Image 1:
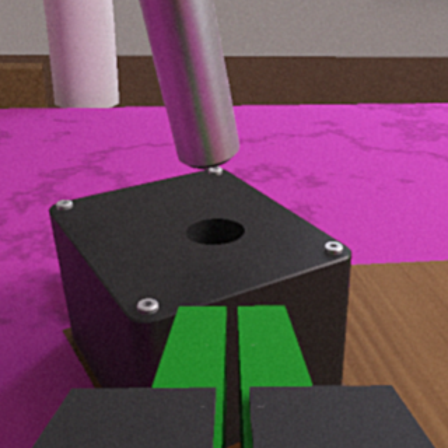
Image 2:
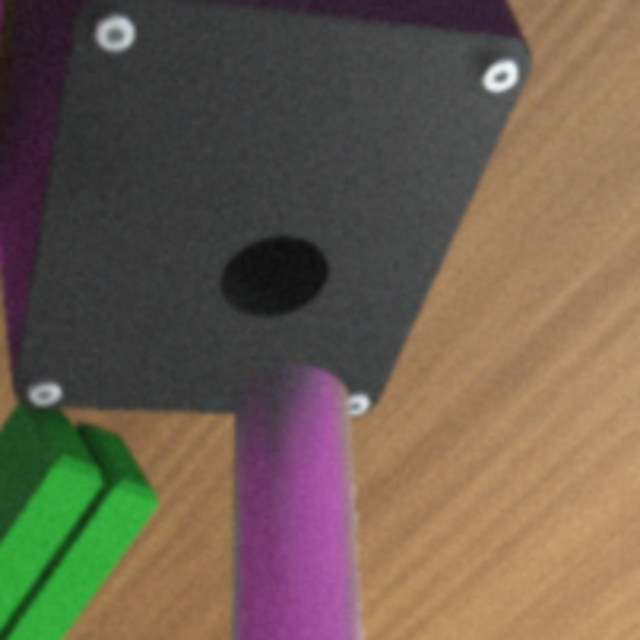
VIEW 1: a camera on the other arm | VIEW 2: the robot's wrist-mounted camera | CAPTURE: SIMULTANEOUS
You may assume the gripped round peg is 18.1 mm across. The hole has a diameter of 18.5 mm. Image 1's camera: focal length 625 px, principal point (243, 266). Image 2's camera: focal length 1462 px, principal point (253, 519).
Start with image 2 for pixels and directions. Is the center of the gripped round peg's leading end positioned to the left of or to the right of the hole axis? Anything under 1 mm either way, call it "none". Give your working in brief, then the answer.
Tip at (291, 395), hole at (274, 277)
Gap along the axis ≈ 24.7 mm
Pushed straight in, it lands at (264, 284)
Its miss has a component of 11.5 px left
Scale that way ≈ 6.0 px/mm
Offset = 11.5 / 6.0 = 1.9 mm
Answer: left
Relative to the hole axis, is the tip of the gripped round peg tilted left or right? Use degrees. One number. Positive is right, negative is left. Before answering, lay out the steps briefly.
Tip at (291, 395)
30 mm back along its center line: (295, 549)
If it were straight, that would be at (329, 550)
The difference has a component of 33.2 px left
At about 6.89 px/mm, that's 33.2 / 6.89 = 4.8 mm
Its rear end leans asin(4.8 / 30) = 9° that way, so its tip points right
Answer: 9
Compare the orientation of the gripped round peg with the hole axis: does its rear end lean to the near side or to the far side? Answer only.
near side
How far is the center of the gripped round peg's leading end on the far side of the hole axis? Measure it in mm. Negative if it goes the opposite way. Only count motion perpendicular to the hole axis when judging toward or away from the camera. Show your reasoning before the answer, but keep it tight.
Image 2: tip at (291, 395), hole at (274, 277)
Image 1: tip at (210, 157), hole at (215, 231)
Let g be the gap along the axis, d the offset away from image 2's camera, and s the offset to the right in image 2
s ≈ -1.9 mm
In image 2 it looks 18.3 mm out along the axis: 0.72 g + 0.7 d = 18.3
In image 1 it looks 21.2 mm out along the axis: 0.89 g - 0.28 d + 0.35 s = 21.2
Solving: g = 24.8 mm, d = 0.7 mm
Answer: 0.7
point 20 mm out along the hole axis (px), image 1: (212, 170)
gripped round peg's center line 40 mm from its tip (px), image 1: (179, 14)
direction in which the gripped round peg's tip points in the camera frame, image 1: [0.16, 0.80, 0.57]
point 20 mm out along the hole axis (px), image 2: (297, 366)
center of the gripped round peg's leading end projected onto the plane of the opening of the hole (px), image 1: (213, 234)
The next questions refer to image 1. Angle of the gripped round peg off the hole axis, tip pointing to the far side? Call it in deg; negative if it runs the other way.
5
